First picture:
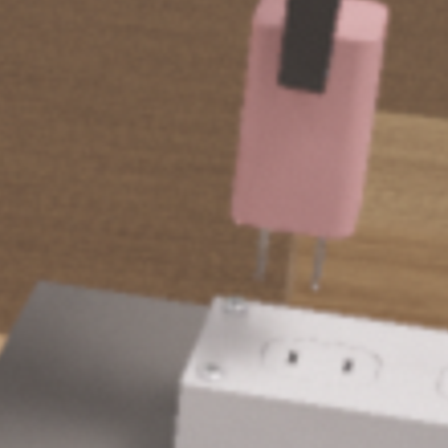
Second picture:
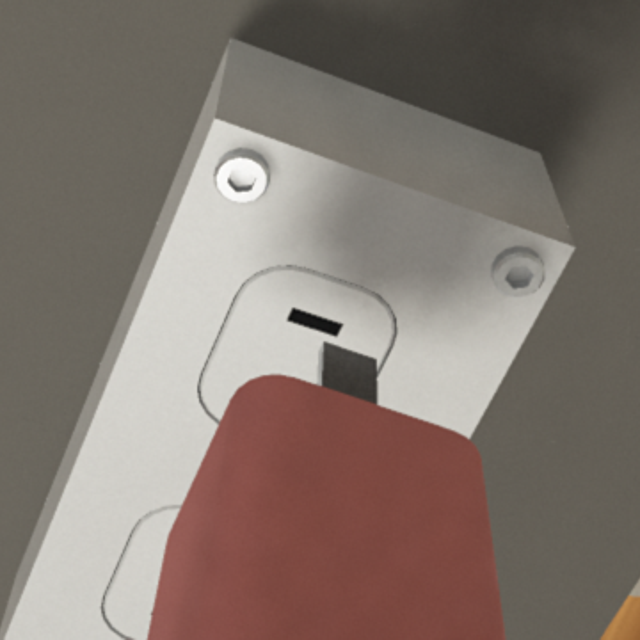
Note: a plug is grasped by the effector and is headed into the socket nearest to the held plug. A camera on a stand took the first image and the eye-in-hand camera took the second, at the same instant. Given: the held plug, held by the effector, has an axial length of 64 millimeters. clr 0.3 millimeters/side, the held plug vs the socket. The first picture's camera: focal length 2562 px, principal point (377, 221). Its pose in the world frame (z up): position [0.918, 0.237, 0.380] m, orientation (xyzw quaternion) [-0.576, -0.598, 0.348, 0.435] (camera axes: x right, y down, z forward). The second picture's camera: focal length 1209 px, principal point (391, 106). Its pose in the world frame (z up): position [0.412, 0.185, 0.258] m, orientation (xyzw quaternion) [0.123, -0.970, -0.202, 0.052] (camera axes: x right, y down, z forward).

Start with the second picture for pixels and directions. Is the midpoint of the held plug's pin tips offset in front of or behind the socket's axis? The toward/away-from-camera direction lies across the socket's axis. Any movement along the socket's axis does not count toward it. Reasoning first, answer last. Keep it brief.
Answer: The second picture: tip at (326, 397), socket at (296, 360)
The first picture: tip at (287, 278), socket at (320, 361)
Let g be the gap along the axis, d the offset away from the second picture's camera, and s the offset to the right in the second picture
s ≈ 3.6 mm
In the second picture it looks 3.9 mm out along the axis: 0.58 g + 0.81 d - 0.02 s = 3.9
In the first picture it looks 17.7 mm out along the axis: 0.9 g + 0.13 d + 0.41 s = 17.7
Solving: g = 19.3 mm, d = -8.9 mm
Answer: in front

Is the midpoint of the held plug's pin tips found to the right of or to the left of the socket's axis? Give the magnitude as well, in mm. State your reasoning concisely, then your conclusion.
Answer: Tip at (326, 397), socket at (296, 360)
Gap along the axis ≈ 19.2 mm
Pushed straight in, it lands at (325, 302)
Its miss has a component of 28.2 px to the right
Scale that way ≈ 7.84 px/mm
Offset = 28.2 / 7.84 = 3.6 mm
Answer: 3.6 mm right

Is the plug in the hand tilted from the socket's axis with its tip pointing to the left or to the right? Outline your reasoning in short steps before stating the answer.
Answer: Tip at (326, 397)
30 mm back along its center line: (317, 607)
If it were straight, that would be at (327, 606)
The difference has a component of 9.7 px to the left
At about 11.23 px/mm, that's 9.7 / 11.23 = 0.9 mm
Its back end leans asin(0.9 / 30) = 2° that way, so its tip points to the right
Answer: right

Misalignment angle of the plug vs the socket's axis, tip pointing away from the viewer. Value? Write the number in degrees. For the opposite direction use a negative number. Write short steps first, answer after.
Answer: If it were straight, the plug would be seen about 37° from end-on
It's seen about 37° from end-on
Its back end leans 37 - 37 = 0°
Answer: 0

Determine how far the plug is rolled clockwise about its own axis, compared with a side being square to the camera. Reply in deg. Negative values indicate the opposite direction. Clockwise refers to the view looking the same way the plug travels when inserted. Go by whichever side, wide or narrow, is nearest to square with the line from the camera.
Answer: 20
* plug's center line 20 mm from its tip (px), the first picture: (298, 197)
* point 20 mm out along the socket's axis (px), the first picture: (330, 282)
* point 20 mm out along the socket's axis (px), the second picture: (293, 465)
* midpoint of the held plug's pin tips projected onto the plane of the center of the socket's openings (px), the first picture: (278, 355)

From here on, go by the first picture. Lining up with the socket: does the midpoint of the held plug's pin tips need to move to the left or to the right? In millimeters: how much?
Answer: 9.6 mm right
